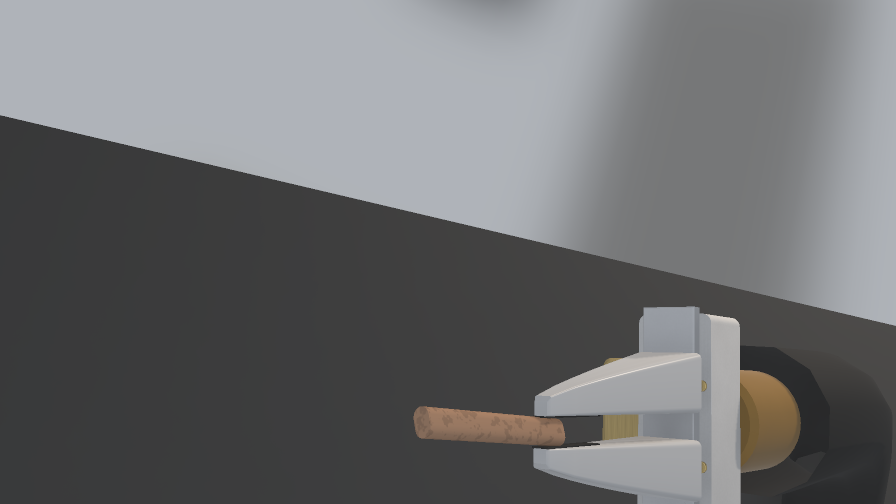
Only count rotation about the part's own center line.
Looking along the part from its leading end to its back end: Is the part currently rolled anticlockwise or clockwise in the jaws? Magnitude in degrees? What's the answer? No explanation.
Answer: 20° anticlockwise

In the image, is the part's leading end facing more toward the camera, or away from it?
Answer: Toward

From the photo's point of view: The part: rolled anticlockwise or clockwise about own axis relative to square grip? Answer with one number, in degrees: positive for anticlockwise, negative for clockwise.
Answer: 20
